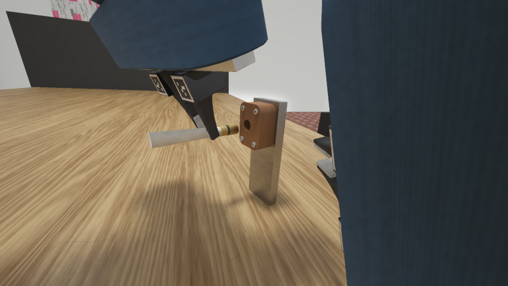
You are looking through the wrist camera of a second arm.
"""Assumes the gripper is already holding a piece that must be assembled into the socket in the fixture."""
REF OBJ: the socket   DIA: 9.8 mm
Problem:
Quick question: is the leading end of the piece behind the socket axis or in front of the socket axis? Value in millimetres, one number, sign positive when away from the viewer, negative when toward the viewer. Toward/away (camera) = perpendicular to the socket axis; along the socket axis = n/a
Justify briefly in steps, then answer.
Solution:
Tip at (236,129), socket at (247,125)
Gap along the axis ≈ 5.0 mm
Pushed straight in, it lands at (240,128)
Its miss has a component of 6.4 px away from the viewer
Scale that way ≈ 0.61 px/mm
Offset = 6.4 / 0.61 = 10.5 mm
So: 10.5
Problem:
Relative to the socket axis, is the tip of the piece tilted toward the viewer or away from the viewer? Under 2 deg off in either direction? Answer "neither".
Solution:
neither
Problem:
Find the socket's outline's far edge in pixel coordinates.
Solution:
(243,125)
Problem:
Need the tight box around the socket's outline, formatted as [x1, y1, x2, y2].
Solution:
[243, 119, 250, 130]
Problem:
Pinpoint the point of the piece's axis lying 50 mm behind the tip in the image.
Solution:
(179,136)
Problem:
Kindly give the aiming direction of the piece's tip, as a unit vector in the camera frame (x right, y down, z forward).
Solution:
[0.79, -0.16, 0.59]
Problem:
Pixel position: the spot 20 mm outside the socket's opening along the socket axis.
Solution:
(227,127)
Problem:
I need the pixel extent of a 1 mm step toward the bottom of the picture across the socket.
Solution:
1.1
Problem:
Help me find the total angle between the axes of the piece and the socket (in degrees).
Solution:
0 deg
